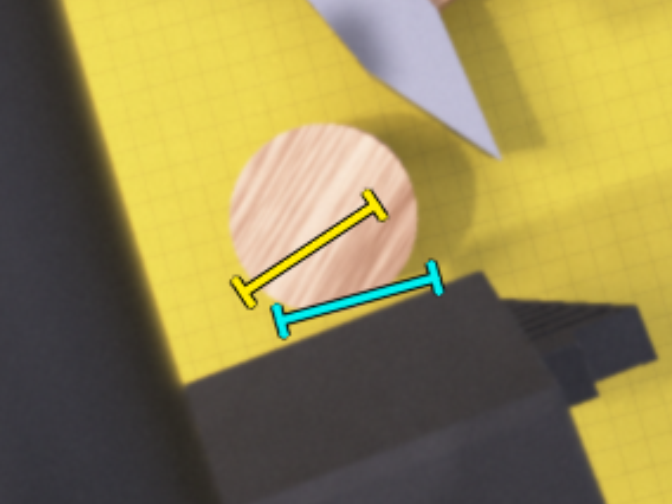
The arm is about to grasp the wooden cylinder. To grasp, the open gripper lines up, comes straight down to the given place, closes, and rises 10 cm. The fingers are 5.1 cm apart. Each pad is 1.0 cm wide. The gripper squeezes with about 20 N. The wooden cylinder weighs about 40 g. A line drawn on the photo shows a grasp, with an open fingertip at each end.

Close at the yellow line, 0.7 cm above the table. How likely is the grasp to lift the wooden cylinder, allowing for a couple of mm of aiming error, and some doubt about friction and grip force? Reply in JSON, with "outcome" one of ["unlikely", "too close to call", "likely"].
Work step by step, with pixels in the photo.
Open fingertips: (243, 292) and (375, 205)
Way in: a finger hits the wooden cylinder at (369, 198).
Answer: {"outcome": "unlikely"}
